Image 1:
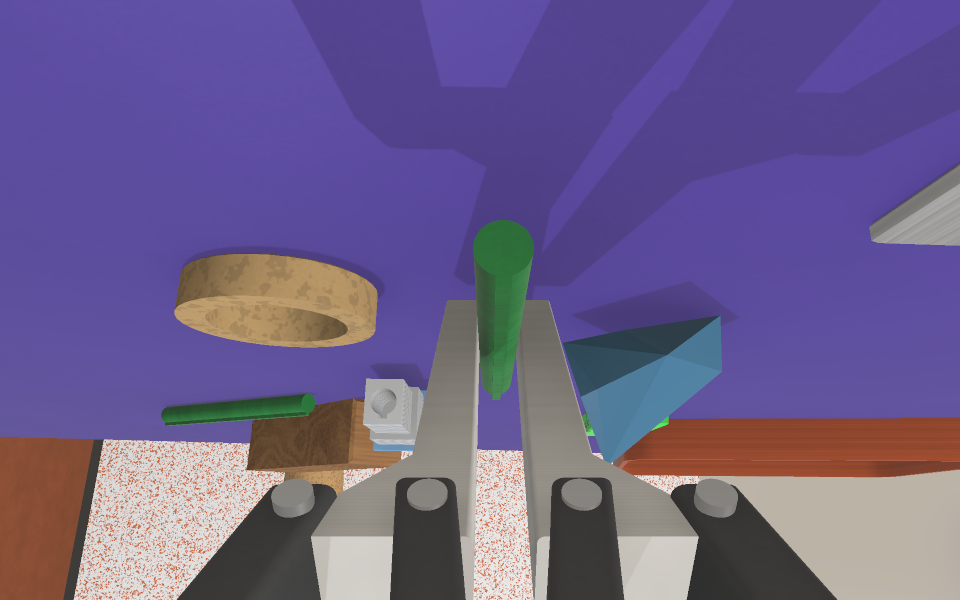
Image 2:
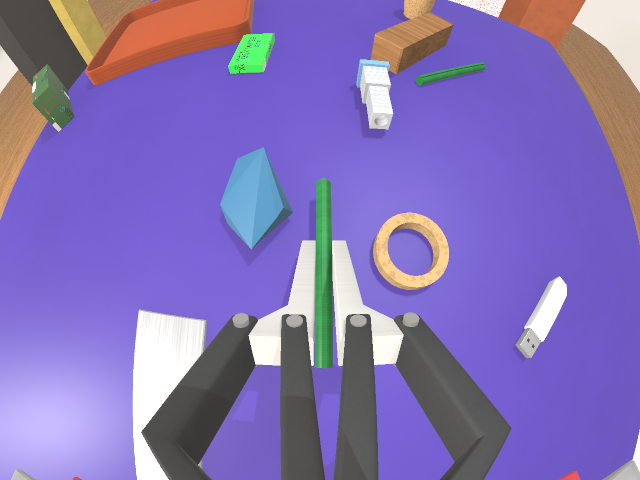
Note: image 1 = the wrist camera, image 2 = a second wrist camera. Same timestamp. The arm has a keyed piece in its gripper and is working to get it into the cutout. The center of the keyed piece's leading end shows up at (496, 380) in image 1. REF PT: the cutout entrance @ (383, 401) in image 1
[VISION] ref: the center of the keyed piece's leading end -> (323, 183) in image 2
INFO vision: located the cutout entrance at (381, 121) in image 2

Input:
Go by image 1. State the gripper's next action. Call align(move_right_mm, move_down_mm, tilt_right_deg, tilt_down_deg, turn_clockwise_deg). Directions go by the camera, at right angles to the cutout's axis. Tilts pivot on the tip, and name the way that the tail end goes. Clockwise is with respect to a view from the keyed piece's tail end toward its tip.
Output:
align(-33.8, -1.9, 0, 0, 1)
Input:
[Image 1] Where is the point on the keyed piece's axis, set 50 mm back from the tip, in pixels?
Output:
(499, 324)
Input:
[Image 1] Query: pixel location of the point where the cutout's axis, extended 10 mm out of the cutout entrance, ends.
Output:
(378, 396)
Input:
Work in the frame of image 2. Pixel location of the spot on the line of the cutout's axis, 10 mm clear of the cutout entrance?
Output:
(383, 133)
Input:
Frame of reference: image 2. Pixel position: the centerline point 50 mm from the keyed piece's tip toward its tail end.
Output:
(324, 286)
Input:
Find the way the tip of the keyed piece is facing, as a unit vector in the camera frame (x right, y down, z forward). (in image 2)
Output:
[0.00, -0.94, 0.33]
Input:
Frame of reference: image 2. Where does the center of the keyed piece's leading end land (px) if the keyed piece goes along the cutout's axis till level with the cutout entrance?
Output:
(323, 117)
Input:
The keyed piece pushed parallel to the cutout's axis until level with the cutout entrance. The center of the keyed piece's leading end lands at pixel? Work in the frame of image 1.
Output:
(494, 407)
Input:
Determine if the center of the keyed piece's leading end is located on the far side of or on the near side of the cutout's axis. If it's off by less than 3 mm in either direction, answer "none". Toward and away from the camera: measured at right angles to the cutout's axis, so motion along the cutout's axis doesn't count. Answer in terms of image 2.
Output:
Near side
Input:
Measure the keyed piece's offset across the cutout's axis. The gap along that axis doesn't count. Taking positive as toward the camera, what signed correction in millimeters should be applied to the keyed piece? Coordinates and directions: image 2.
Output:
-7.0 mm
